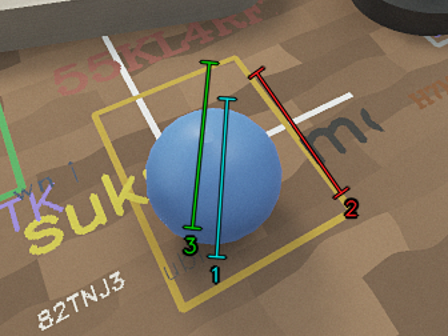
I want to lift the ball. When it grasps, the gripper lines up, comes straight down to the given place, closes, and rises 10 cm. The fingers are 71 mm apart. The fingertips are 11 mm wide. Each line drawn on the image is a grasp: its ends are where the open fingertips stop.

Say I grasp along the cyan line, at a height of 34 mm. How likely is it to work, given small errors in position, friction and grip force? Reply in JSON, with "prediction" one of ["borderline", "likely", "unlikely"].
{"prediction": "likely"}
